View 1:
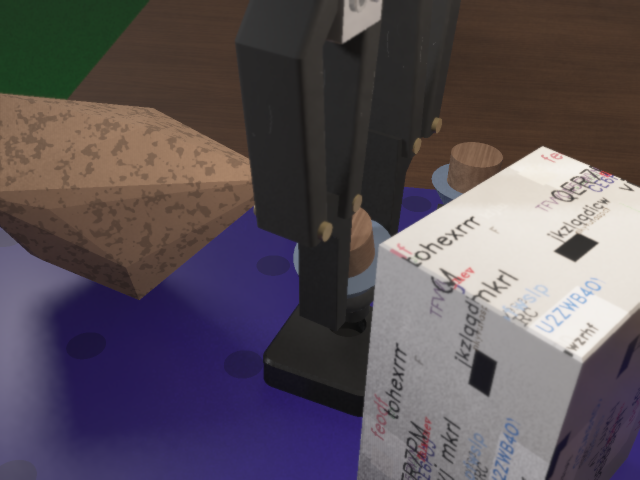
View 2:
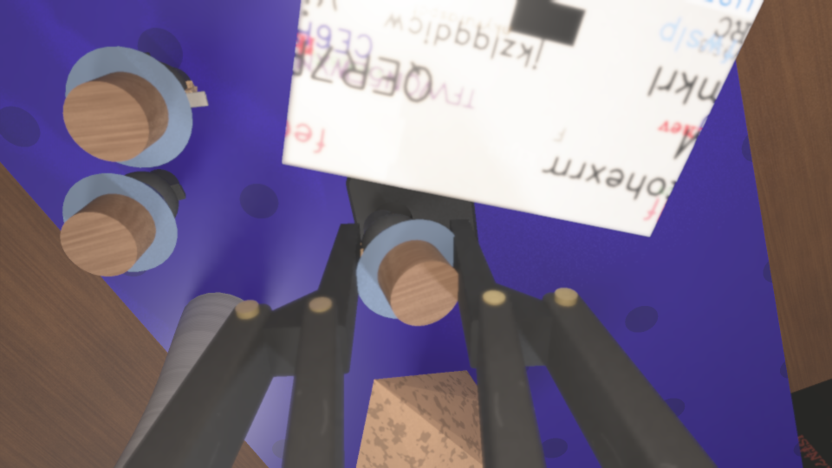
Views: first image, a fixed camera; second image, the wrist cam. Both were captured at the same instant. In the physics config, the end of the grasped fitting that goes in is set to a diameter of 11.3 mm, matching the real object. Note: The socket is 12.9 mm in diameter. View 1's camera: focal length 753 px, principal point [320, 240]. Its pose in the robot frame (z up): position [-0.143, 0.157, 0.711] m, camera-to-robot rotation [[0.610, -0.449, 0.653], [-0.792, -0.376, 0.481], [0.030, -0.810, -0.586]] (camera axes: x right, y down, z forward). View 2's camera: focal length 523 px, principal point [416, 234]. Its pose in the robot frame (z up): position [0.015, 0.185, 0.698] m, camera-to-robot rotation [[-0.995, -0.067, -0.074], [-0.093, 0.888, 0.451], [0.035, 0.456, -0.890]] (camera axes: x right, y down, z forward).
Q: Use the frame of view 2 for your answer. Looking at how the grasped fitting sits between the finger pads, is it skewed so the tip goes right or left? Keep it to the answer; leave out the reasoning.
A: left

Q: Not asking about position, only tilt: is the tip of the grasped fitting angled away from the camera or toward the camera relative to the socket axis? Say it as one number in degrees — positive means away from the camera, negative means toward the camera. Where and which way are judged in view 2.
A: 1

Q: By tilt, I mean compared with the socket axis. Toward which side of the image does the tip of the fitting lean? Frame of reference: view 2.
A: Left

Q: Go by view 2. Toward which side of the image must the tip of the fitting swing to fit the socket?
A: Right

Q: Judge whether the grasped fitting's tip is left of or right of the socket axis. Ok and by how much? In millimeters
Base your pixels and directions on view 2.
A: left, 4 mm
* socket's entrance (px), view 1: [347, 323]
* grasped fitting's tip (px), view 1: [353, 308]
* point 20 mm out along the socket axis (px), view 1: [350, 275]
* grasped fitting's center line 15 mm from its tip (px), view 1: [348, 282]
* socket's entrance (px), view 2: [392, 220]
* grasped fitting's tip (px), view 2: [380, 225]
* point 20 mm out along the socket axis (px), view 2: [392, 250]
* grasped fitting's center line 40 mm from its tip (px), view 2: [423, 290]
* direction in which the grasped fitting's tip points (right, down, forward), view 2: [-0.33, -0.42, 0.84]
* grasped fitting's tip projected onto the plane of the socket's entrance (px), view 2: [380, 221]
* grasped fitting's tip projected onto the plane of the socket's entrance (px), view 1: [352, 316]
